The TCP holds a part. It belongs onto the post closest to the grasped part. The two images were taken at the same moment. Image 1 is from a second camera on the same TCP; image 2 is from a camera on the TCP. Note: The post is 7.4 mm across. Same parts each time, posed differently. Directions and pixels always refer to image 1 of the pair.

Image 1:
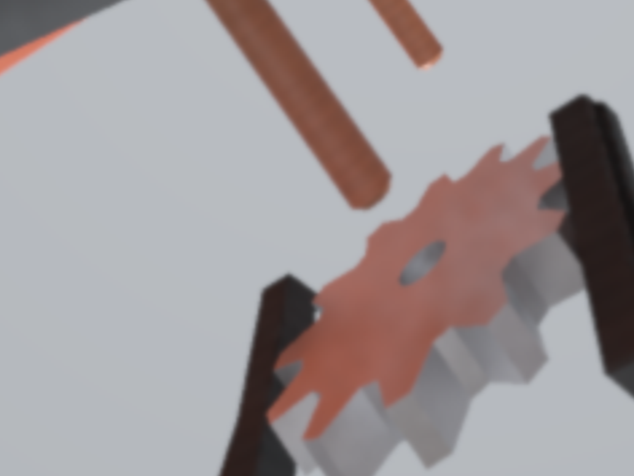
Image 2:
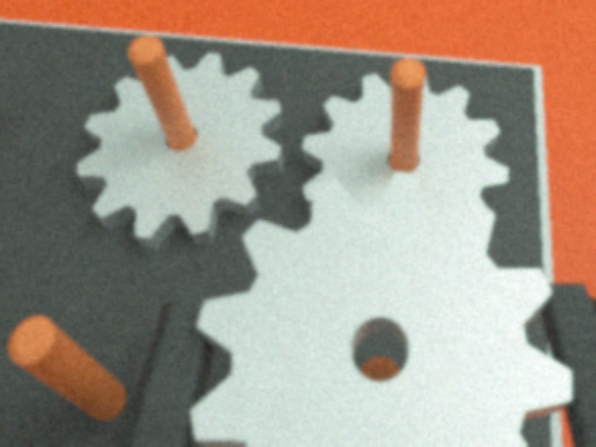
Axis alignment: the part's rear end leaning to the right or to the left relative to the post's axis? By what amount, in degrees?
0 degrees
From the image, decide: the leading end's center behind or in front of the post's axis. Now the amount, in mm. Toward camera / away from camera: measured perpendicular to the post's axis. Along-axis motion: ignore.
0 mm
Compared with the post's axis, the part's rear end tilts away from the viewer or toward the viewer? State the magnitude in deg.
0 degrees
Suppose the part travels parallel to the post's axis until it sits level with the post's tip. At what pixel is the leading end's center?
[377, 198]
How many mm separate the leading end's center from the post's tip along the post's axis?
11 mm

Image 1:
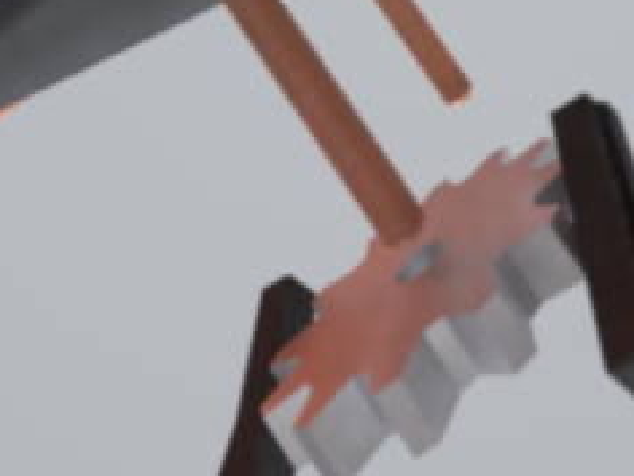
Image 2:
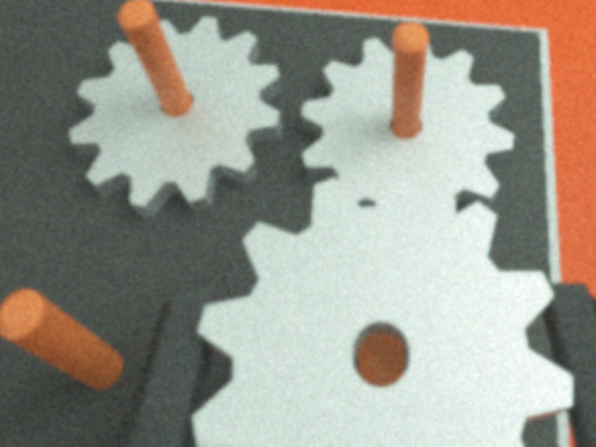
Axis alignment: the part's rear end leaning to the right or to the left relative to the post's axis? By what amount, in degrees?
0 degrees
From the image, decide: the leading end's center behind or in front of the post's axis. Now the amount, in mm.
In front, 1 mm
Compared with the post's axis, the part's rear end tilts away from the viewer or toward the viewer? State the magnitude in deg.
0 degrees
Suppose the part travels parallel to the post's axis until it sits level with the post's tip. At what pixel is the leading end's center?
[407, 243]
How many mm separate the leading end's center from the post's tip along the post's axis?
3 mm
